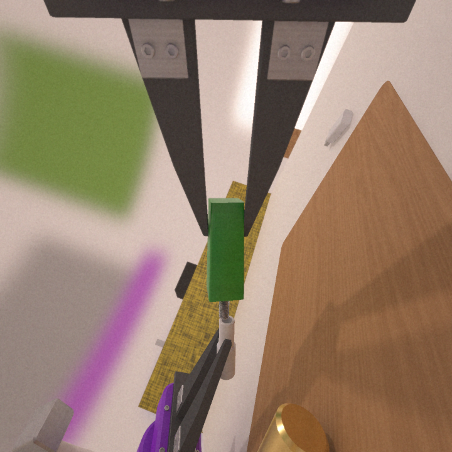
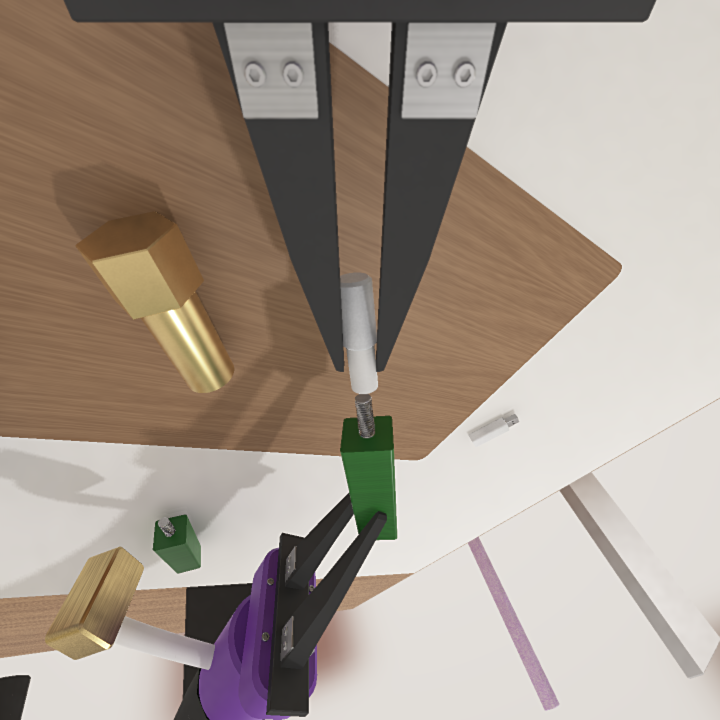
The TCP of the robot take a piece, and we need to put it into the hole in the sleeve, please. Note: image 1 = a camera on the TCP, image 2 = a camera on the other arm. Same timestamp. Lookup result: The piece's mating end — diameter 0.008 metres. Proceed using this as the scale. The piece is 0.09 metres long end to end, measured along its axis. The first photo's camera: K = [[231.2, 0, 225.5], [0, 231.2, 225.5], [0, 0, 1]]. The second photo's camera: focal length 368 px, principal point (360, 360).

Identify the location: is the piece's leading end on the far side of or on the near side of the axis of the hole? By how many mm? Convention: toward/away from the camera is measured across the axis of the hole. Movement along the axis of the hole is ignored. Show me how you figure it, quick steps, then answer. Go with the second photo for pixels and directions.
The second photo: tip at (362, 397), hole at (364, 386)
The first photo: tip at (223, 316), hole at (226, 319)
Let g be the gap along the axis, d the offset away from the second photo's camera, and s the offset to the right in the second photo
s ≈ -1.5 mm
In the second photo it looks 4.8 mm out along the axis: 0.83 g - 0.56 d = 4.8
In the first photo it looks -2.3 mm across the axis (right is positive): 1.0 d - 0.07 s = -2.3
Solving: g = 4.2 mm, d = -2.4 mm
Answer: near side, 2.4 mm
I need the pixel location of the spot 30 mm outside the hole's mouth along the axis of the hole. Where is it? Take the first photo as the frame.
(227, 285)
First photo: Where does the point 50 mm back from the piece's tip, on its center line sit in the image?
(224, 255)
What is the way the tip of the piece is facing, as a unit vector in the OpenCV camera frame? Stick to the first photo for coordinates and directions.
[-0.01, 0.97, 0.25]
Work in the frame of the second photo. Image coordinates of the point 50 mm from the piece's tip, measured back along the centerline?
(372, 474)
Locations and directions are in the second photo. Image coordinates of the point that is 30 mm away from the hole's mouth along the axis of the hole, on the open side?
(370, 436)
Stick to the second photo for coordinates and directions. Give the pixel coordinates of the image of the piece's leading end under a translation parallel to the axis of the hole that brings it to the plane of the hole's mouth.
(362, 390)
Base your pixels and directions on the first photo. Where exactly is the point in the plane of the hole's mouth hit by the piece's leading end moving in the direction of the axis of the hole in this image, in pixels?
(223, 321)
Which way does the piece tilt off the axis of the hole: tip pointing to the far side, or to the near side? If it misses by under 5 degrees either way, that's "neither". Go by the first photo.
neither
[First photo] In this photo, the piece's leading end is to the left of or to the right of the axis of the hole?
left
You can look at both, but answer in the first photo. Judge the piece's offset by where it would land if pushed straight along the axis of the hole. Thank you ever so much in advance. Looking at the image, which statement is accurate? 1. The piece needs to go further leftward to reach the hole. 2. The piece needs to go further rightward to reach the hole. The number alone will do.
2
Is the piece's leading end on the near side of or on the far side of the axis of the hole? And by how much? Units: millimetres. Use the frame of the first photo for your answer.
near side, 1.6 mm
